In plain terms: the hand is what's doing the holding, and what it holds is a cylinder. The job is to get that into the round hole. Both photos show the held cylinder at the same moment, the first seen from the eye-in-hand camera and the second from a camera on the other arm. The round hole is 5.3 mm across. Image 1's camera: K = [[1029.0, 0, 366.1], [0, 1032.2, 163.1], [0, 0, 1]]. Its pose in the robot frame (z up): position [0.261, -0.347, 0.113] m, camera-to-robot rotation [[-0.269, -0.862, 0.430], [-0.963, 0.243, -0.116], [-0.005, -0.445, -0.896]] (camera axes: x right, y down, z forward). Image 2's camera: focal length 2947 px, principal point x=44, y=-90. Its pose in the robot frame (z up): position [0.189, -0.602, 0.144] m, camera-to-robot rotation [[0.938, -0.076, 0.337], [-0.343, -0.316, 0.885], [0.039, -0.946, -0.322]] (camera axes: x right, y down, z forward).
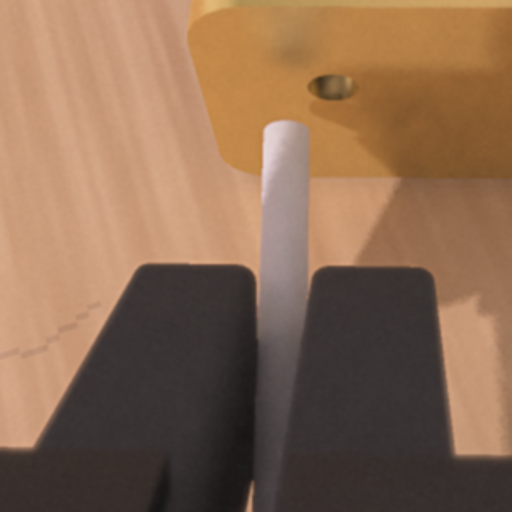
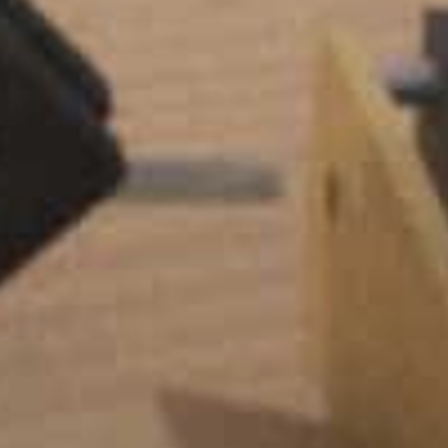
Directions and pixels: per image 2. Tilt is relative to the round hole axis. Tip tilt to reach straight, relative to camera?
2° toward the camera.
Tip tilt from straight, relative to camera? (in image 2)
2° away from the camera.
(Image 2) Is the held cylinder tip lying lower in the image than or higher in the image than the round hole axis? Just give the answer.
Higher
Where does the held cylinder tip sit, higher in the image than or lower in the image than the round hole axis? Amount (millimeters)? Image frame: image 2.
1.3 mm higher
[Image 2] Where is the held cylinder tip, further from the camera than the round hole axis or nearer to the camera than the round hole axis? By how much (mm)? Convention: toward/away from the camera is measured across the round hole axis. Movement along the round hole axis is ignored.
4.5 mm further
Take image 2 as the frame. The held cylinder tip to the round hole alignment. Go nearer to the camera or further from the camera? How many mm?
4.5 mm nearer
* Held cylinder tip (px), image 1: x=286, y=132
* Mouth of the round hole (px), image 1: x=332, y=87
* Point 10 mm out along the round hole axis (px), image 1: x=330, y=175
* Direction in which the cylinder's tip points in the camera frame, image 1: [-0.02, -0.89, 0.46]
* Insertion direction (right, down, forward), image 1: [0.01, -0.90, 0.44]
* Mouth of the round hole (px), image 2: x=332, y=194
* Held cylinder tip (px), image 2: x=278, y=182
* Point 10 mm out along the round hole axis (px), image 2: x=233, y=194
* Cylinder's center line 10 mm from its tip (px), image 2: x=181, y=181
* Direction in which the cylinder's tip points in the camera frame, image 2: [0.99, 0.02, 0.11]
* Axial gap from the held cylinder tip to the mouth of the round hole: 4.8 mm
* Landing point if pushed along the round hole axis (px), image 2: x=324, y=182
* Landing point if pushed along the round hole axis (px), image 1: x=288, y=91
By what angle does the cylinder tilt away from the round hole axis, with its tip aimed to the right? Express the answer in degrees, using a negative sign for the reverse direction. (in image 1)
-1
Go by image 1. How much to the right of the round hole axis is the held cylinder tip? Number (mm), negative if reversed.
-4.5
